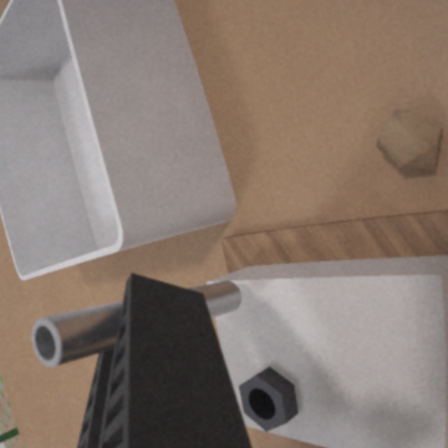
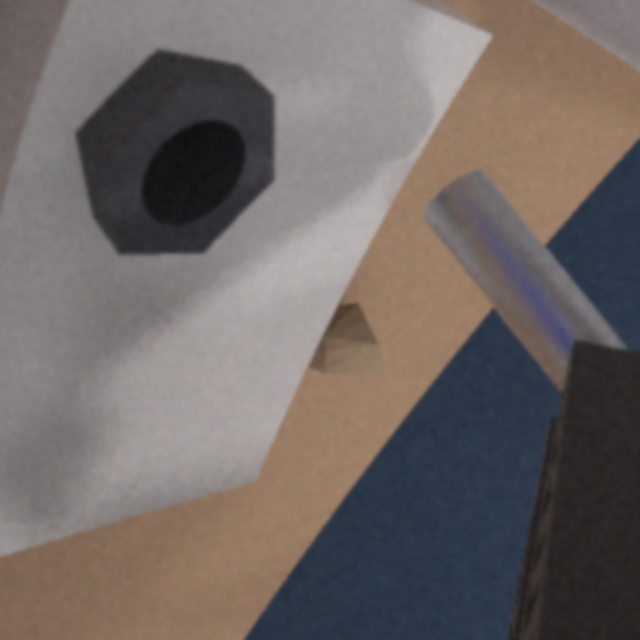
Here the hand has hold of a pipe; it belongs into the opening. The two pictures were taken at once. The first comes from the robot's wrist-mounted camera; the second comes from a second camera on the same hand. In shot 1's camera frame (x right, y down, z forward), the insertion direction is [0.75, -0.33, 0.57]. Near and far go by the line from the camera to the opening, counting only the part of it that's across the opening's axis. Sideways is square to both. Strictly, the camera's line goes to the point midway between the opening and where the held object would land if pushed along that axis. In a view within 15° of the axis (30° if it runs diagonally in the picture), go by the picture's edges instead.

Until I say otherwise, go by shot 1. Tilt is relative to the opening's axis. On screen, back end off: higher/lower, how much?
Higher, 1.9°
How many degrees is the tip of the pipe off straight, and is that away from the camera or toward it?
16.1°, away from the camera
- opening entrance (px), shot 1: (261, 404)
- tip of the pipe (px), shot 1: (227, 296)
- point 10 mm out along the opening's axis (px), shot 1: (242, 417)
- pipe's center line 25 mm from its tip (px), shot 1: (179, 308)
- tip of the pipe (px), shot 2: (454, 195)
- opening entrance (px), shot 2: (194, 173)
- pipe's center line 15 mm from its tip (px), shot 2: (522, 280)
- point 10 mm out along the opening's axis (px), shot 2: (241, 227)
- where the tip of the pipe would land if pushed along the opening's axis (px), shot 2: (439, 182)
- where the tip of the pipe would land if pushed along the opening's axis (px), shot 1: (234, 293)
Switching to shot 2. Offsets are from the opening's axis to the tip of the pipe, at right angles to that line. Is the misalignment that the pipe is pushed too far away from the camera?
Yes
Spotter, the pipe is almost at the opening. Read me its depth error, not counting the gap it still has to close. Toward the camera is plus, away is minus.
-35 mm
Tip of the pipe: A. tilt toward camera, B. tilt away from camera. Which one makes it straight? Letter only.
B
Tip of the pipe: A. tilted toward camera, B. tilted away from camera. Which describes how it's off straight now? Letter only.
A
